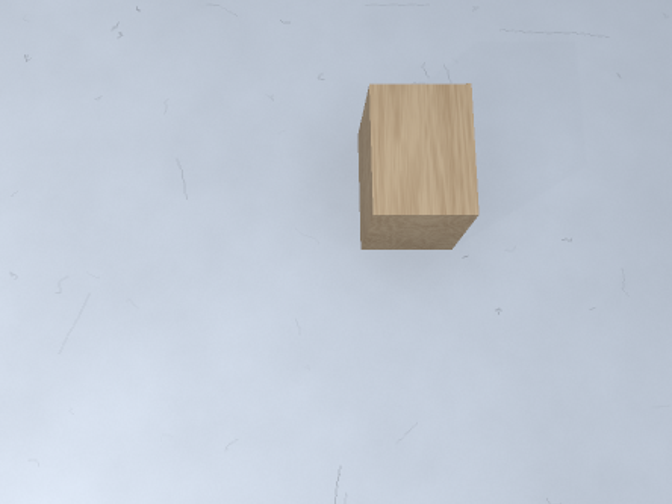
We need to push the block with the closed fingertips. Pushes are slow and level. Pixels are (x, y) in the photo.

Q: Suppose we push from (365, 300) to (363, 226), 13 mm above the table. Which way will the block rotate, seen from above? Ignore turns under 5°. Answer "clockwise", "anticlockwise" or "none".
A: clockwise
